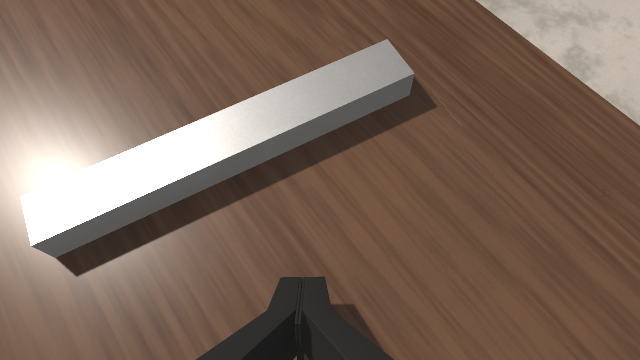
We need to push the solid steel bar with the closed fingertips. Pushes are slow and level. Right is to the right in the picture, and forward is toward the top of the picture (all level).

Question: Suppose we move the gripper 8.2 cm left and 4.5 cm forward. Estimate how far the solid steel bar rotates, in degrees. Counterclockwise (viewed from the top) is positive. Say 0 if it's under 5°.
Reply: -19

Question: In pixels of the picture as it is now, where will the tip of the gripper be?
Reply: (78, 172)

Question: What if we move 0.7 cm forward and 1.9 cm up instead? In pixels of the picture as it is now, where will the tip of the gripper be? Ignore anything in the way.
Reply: (299, 258)

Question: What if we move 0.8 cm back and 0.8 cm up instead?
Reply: (301, 320)

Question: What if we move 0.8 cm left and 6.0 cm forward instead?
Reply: (285, 133)
